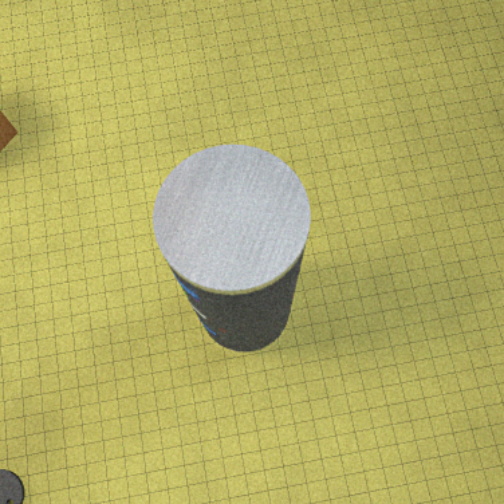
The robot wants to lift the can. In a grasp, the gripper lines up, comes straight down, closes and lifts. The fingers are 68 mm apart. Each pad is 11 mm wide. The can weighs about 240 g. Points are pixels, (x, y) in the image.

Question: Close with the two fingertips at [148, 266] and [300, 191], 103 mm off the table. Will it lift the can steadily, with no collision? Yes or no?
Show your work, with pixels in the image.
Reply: Way in: clear.
The fingers overlap it by 31 mm from their tips.
Width at the pads: 52 mm
Once gripped, the pads press on it head-on.
Weight: about 240 g
Center of mass: [240, 274], 9 mm horizontally from the middle of where it's gripped
The pads can hold that.
Answer: Yes
